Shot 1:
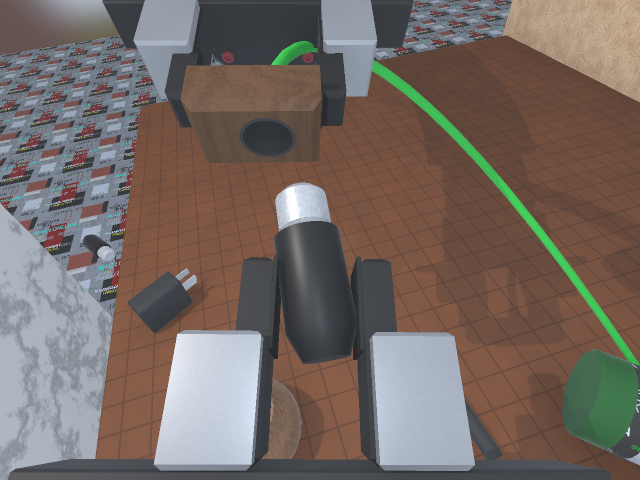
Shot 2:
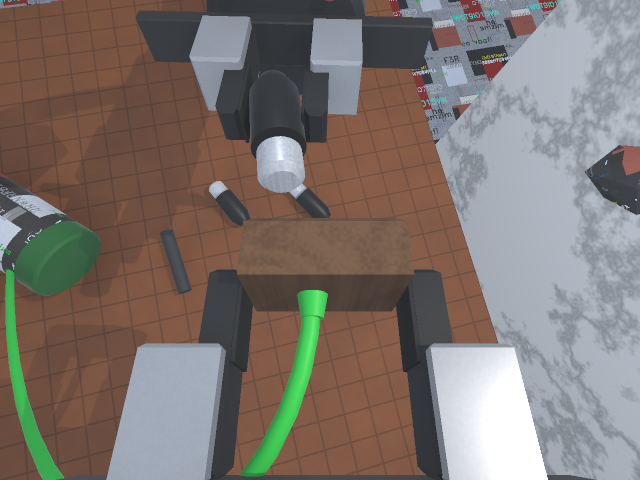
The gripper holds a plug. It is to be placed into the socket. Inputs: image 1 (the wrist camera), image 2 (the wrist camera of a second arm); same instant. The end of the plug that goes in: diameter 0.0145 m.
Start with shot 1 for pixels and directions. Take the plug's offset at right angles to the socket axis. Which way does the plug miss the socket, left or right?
right
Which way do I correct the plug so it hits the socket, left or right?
left
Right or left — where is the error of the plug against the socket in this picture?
Right
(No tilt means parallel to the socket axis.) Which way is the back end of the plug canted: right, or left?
It's canted right.
